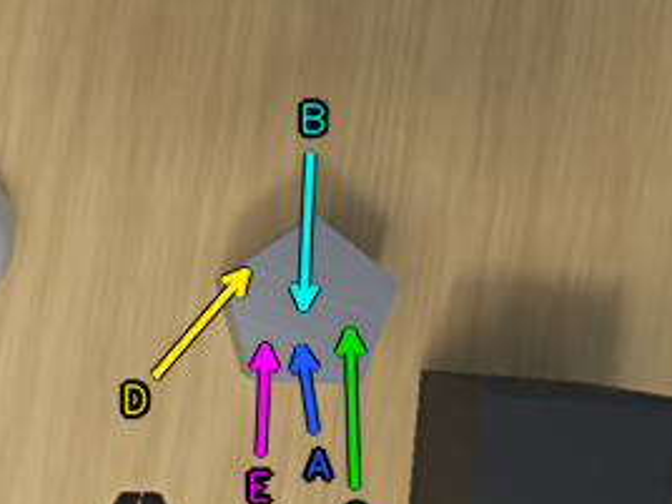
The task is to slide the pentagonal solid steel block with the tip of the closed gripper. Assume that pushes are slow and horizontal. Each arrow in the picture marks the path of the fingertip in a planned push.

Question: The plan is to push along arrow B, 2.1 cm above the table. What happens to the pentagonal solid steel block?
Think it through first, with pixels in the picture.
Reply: The push goes from (310, 154) to (303, 307).
In the picture, it goes mostly down.
The center of mass is at (300, 308).
The push's line passes through the center of mass.
Pushing down, through the center of mass, slides it with almost no turn.
Answer: It slides along with almost no turn.
